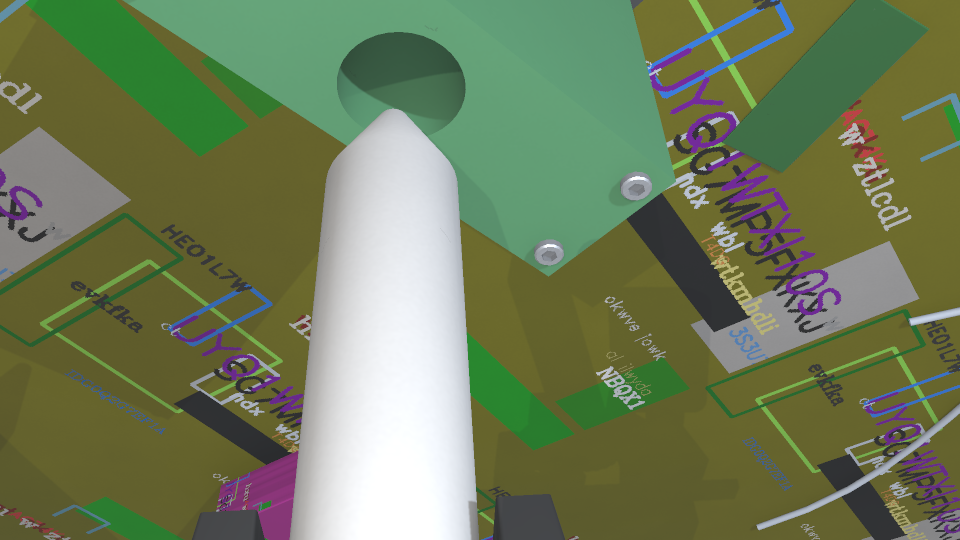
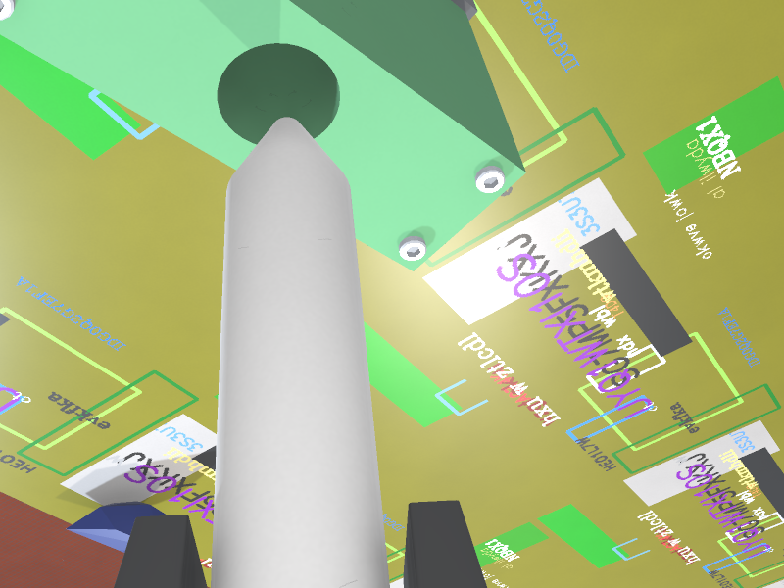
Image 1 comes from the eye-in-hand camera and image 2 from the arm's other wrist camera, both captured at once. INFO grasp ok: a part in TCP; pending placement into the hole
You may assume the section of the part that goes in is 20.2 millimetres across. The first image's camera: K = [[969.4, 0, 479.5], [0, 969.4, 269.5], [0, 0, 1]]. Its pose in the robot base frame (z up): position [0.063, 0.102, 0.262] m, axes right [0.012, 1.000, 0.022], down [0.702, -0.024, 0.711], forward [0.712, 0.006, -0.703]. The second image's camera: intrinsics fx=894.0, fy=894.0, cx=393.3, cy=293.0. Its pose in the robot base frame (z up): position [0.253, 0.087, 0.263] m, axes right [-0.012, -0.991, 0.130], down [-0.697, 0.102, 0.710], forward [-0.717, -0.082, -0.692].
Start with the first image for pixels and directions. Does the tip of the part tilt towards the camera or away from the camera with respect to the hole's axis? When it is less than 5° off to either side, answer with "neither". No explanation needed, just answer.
neither

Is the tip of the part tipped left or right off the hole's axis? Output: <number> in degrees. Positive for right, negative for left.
-2
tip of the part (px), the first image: [393, 121]
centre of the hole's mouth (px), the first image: [401, 88]
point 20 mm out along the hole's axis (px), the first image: [397, 160]
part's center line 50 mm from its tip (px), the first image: [389, 340]
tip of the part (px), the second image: [287, 128]
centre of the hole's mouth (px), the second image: [279, 98]
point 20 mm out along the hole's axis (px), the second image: [284, 164]
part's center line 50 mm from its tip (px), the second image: [293, 351]
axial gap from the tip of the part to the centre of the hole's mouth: 9.6 mm
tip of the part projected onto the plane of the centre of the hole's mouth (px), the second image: [284, 98]
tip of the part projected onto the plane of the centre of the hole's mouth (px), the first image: [395, 88]
